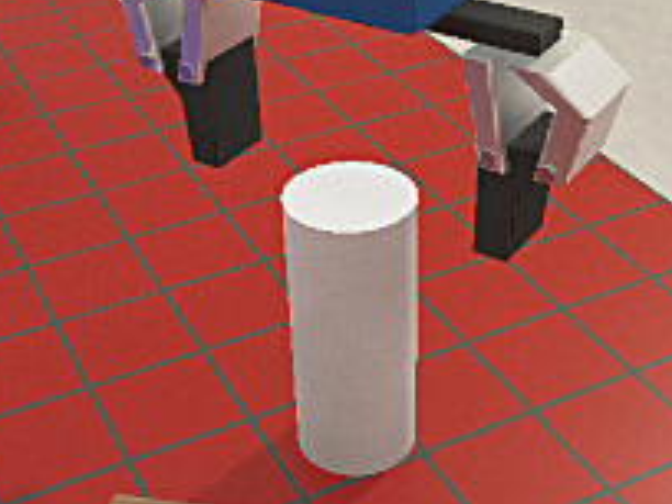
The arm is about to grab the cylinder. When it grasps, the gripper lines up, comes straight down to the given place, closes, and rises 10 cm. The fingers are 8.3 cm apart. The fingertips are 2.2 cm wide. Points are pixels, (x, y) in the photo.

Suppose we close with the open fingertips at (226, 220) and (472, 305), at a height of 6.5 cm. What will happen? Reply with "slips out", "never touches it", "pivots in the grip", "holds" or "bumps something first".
holds
